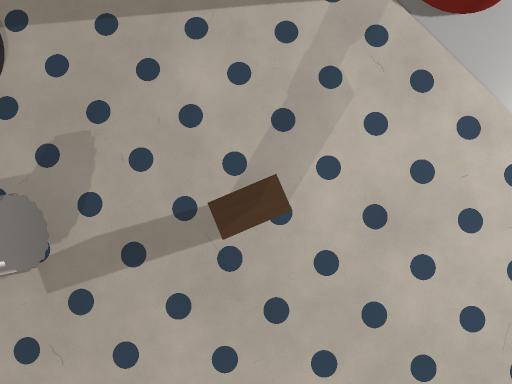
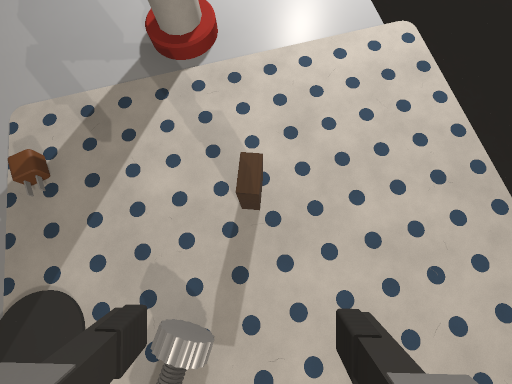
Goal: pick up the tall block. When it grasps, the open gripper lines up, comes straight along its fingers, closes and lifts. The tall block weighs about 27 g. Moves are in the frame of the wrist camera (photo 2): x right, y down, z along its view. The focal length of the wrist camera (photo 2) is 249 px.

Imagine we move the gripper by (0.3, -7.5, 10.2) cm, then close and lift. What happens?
It's held firmly, and lifts cleanly.

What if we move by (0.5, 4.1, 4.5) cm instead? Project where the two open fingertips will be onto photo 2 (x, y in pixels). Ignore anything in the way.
(186, 352) and (321, 355)

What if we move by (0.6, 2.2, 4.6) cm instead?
(188, 321) and (321, 324)
